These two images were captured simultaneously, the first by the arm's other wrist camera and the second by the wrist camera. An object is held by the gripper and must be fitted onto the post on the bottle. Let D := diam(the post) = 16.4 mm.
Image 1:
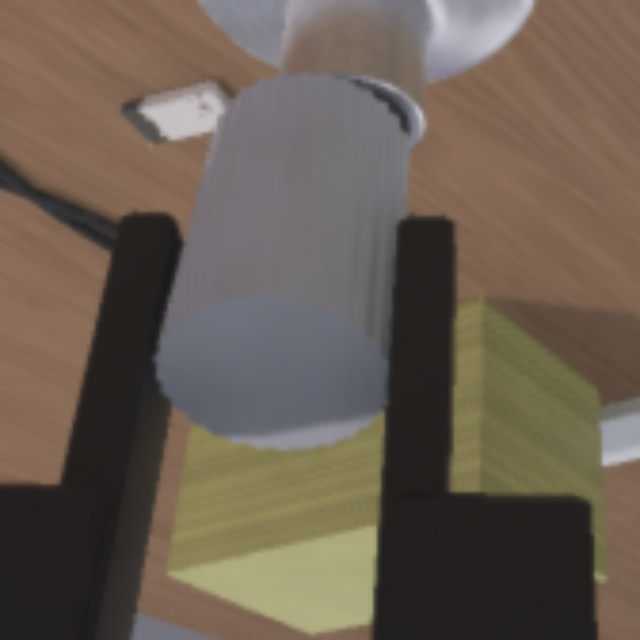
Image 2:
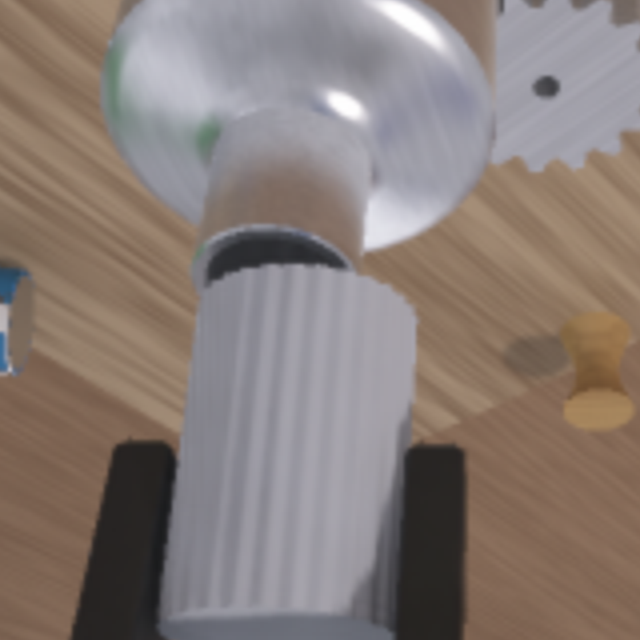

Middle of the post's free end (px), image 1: [348, 125]
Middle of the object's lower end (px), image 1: [311, 150]
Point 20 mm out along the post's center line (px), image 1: [332, 286]
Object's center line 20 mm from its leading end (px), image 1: [288, 288]
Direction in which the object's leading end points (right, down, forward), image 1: [0.03, -0.63, 0.78]
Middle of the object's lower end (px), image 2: [308, 316]
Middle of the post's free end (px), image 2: [274, 285]
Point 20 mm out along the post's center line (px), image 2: [248, 458]
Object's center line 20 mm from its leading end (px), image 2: [290, 517]
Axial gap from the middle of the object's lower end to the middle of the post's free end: 3.6 mm
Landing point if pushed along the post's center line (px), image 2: [312, 287]
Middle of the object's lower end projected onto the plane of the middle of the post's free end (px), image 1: [314, 123]
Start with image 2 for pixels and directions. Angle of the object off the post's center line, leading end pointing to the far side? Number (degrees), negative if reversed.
-12
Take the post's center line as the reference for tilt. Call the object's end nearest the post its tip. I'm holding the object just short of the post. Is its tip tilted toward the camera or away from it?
Toward the camera.
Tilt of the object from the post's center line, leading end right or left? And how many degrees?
2° left
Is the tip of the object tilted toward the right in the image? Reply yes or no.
no
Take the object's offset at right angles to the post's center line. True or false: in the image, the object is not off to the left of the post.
True
